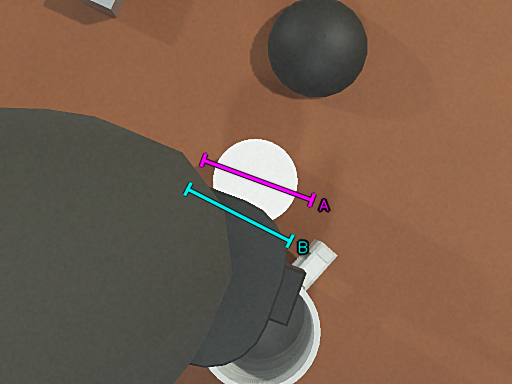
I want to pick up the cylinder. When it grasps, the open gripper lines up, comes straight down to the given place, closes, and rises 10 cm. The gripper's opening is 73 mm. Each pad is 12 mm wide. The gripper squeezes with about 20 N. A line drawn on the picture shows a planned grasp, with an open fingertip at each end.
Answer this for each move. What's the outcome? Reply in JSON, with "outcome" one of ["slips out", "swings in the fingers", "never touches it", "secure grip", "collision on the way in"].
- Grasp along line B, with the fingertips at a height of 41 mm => {"outcome": "collision on the way in"}
